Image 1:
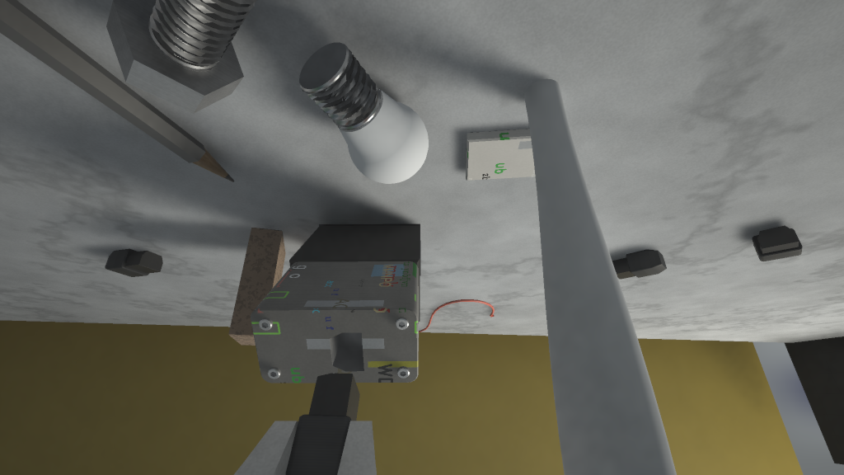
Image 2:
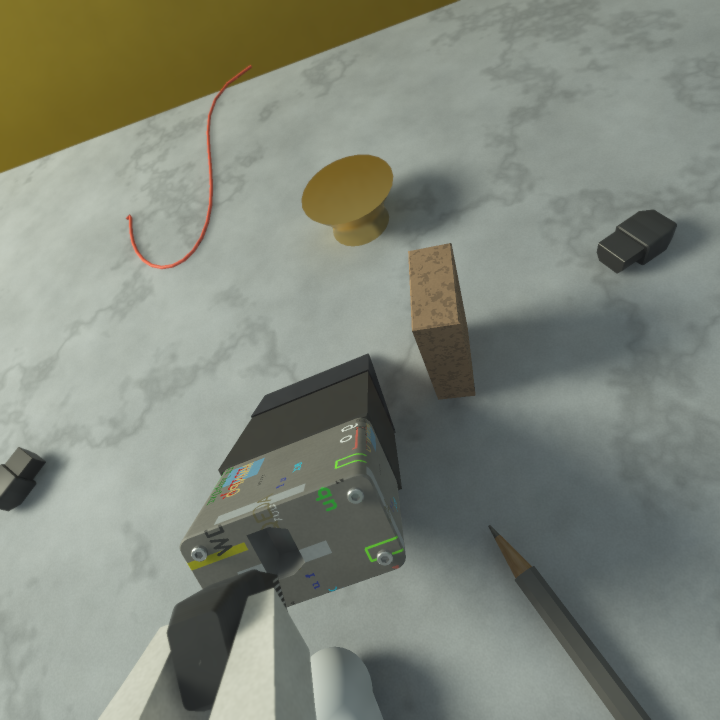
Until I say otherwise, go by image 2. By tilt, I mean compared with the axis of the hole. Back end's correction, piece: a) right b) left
a
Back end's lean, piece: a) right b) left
b
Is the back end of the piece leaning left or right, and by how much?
Left, 15°
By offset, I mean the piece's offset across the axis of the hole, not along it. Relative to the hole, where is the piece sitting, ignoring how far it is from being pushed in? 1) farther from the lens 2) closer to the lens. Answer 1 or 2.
1
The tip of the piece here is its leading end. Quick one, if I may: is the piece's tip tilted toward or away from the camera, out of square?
Away
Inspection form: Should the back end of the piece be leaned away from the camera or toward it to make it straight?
The back end should be leaned 23° away from the camera.
